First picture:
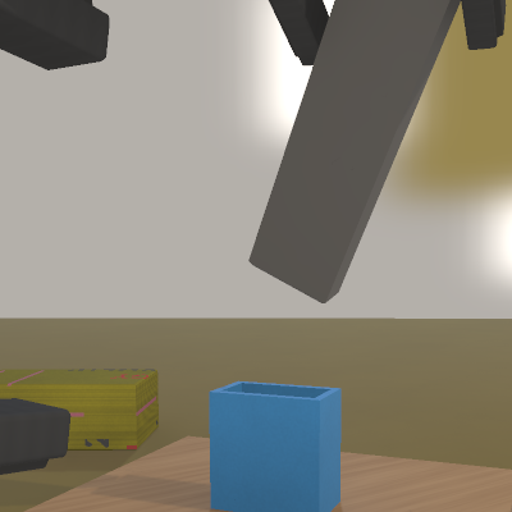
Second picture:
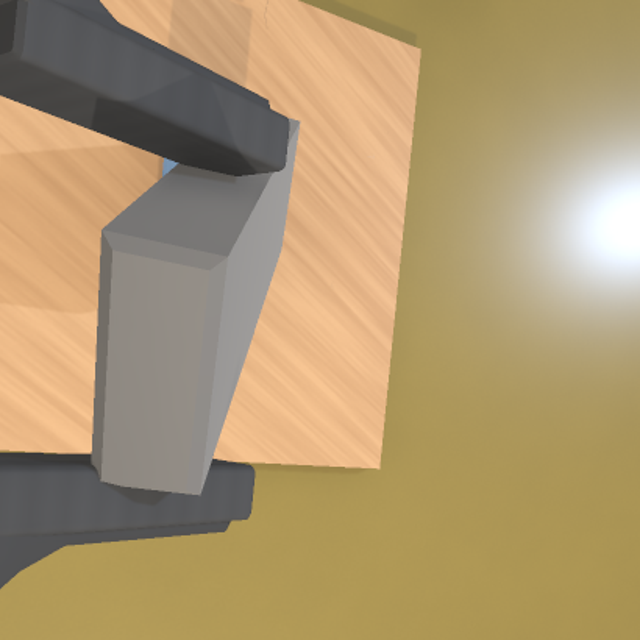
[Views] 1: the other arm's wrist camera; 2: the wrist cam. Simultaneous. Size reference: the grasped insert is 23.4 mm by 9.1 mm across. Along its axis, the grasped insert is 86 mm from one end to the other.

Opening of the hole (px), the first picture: (276, 390)
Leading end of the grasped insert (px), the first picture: (292, 280)
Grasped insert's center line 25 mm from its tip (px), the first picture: (324, 194)
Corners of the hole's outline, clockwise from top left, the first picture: (220, 390), (242, 382), (330, 389), (314, 398)
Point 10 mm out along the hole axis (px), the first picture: (276, 353)
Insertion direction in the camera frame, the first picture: [-0.01, 1.00, 0.10]
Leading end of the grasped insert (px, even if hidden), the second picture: (265, 179)
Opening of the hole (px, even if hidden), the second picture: (223, 188)
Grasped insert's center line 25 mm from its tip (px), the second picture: (247, 212)
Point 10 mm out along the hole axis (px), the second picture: (233, 177)
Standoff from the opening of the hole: 29.3 mm
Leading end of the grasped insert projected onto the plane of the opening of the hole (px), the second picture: (231, 208)
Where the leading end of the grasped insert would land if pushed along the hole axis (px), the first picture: (292, 389)

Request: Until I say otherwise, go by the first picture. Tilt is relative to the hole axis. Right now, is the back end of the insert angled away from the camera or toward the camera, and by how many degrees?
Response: Toward the camera, 26.5 degrees

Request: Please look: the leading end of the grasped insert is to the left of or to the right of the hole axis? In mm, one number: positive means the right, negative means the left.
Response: +4.4

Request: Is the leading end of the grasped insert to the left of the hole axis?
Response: No

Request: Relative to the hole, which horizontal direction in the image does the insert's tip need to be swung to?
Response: Right

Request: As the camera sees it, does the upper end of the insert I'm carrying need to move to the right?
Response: No

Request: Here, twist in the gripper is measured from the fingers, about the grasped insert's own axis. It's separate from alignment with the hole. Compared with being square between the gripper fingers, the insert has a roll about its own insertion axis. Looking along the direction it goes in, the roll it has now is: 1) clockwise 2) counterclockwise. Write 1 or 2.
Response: 1

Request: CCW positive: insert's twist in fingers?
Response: -4.2°

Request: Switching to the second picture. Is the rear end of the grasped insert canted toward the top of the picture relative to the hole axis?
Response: No
